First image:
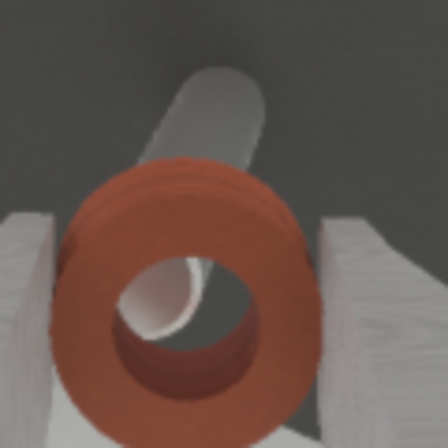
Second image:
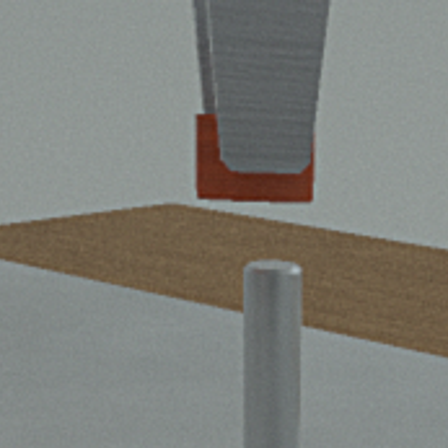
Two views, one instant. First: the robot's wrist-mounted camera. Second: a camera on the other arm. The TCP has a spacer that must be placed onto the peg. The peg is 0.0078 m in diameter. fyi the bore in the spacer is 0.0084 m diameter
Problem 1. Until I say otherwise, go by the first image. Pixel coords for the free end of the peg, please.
(139, 282)
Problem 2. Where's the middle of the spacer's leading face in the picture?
(183, 282)
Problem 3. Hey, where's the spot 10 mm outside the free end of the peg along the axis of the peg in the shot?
(121, 321)
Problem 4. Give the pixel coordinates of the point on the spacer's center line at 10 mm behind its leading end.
(187, 327)
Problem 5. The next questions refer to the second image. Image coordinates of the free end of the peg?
(272, 265)
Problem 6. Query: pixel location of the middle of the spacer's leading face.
(255, 200)
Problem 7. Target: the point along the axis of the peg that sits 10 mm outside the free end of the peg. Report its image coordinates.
(273, 187)
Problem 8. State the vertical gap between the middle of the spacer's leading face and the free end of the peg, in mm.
8 mm
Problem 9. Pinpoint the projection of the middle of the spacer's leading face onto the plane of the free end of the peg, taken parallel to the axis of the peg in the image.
(255, 260)
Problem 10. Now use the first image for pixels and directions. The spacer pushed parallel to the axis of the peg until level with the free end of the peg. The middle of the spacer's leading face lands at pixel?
(195, 254)
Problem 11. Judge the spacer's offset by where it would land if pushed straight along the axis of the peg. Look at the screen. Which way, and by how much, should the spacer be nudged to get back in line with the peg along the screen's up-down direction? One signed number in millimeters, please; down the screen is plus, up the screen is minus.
+2 mm
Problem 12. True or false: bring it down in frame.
True
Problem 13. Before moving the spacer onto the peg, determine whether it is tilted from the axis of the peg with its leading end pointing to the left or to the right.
left
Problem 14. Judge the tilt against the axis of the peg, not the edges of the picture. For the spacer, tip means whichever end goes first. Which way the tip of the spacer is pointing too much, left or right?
It points too much to the left.
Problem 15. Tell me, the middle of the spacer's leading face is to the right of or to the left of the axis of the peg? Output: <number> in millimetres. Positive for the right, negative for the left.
+4
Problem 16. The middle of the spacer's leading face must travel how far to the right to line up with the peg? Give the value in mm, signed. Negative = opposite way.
-4
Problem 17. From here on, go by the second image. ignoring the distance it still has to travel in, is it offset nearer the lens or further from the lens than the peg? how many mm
further from the lens, 3 mm
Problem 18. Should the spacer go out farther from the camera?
No
